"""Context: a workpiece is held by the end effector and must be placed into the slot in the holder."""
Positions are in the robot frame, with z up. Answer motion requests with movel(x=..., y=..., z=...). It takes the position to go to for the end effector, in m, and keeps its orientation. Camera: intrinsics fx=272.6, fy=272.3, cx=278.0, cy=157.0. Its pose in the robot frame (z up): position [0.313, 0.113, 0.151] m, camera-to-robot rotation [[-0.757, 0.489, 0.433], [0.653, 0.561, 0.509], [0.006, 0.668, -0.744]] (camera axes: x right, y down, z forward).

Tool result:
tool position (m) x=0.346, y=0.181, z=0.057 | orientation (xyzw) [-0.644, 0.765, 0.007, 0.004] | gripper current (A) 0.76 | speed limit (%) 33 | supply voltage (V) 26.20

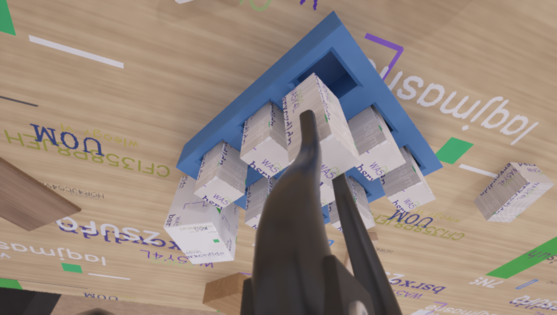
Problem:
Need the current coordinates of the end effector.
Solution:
x=0.346, y=0.181, z=0.057
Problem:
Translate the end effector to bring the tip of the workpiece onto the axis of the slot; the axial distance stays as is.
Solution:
movel(x=0.336, y=0.181, z=0.057)
